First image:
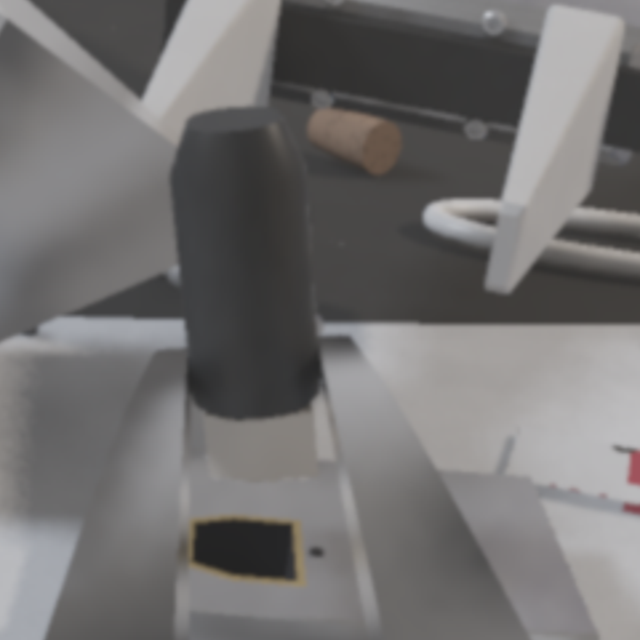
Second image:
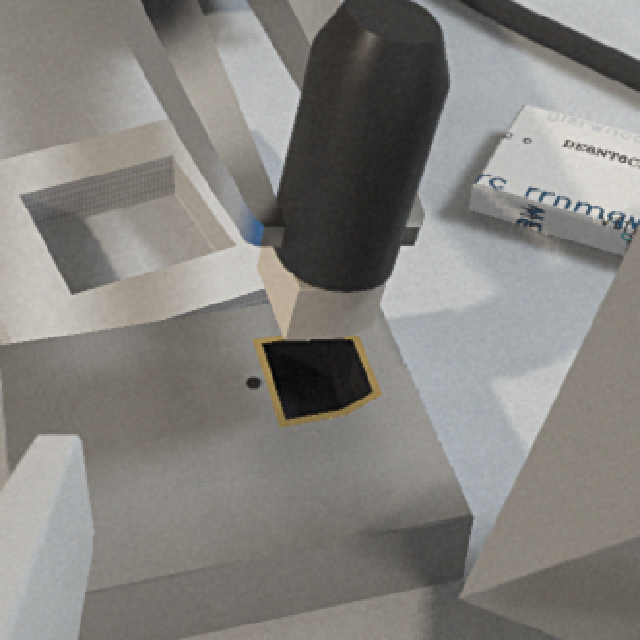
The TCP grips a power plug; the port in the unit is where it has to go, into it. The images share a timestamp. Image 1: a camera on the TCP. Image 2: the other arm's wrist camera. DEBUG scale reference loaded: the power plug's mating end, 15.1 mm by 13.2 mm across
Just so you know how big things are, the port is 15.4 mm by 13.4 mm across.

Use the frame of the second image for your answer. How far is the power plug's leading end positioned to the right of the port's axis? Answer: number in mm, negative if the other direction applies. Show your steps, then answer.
Tip at (315,303), port at (318,373)
Gap along the axis ≈ 13.7 mm
Pushed straight in, it lands at (312,373)
Its miss has a component of 5.5 px left
Scale that way ≈ 6.96 px/mm
Offset = 5.5 / 6.96 = 0.8 mm
Final answer: -0.8

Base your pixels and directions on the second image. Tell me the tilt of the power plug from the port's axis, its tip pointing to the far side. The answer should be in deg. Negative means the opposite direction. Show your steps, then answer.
If it were straight, the power plug would be seen about 47° from end-on
It's seen about 52° from end-on
Its back end leans 52 - 47 = 5° to the far side, so its tip points to the near side
Final answer: -5

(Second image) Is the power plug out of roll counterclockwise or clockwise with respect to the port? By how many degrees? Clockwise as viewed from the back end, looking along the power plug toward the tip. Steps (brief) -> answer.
Across its tip, its midline runs from (269,304) to (360,302)
Matched to the port, that would run from (269,303) to (361,302)
So it's rolled about 1° counterclockwise
Final answer: Counterclockwise, 1 degree

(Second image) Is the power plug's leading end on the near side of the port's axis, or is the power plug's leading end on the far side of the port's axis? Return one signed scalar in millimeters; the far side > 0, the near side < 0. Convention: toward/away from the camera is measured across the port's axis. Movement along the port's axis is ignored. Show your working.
The second image: tip at (315,303), port at (318,373)
The first image: tip at (261,454), port at (243,547)
Let g be the gap along the axis, d the offset away from the second image's camera, and s the offset to the right in the second image
s ≈ -0.8 mm
In the second image it looks 9.4 mm out along the axis: 0.7 g + 0.72 d = 9.4
In the first image it looks 11.9 mm out along the axis: 0.87 g - 0.48 d + 0.11 s = 11.9
Solving: g = 13.7 mm, d = -0.2 mm
Final answer: -0.2

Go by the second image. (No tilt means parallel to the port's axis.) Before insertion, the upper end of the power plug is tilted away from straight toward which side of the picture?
Right

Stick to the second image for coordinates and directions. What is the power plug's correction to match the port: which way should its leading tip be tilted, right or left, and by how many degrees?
Right, 10 degrees
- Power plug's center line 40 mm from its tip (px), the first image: (235,145)
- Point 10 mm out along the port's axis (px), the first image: (252,479)
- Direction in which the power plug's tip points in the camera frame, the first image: [0.07, 0.96, 0.27]
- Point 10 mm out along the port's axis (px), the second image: (320,322)
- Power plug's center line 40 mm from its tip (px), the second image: (386,42)
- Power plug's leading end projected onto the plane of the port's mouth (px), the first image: (249,548)

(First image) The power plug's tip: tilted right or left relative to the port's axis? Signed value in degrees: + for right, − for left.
11
